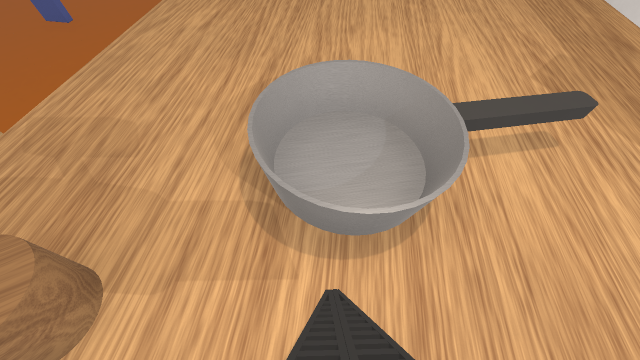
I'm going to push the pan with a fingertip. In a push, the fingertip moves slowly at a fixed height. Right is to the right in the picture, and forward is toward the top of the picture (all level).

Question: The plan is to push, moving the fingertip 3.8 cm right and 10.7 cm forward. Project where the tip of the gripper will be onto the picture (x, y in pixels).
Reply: (378, 141)

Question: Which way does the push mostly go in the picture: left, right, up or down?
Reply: up

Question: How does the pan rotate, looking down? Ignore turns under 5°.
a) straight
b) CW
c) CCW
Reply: c

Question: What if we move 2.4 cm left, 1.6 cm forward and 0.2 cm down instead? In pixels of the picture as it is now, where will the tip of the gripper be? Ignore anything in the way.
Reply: (287, 263)

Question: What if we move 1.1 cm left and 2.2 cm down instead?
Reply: (310, 302)

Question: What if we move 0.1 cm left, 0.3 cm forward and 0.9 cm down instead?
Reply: (329, 293)
